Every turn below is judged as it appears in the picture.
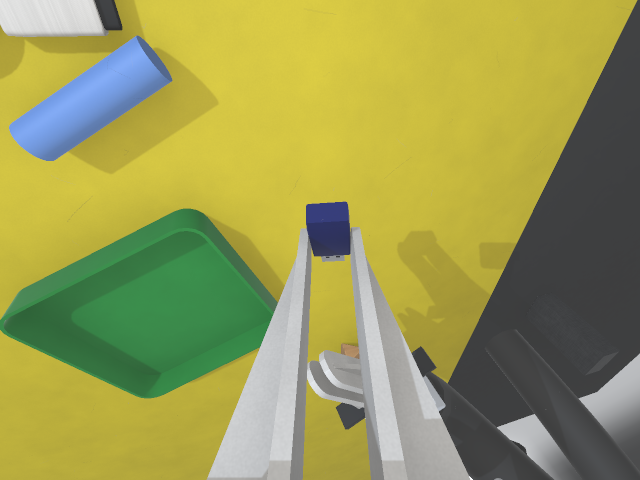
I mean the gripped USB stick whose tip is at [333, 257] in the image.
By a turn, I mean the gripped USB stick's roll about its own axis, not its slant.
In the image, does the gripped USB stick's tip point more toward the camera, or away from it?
Away
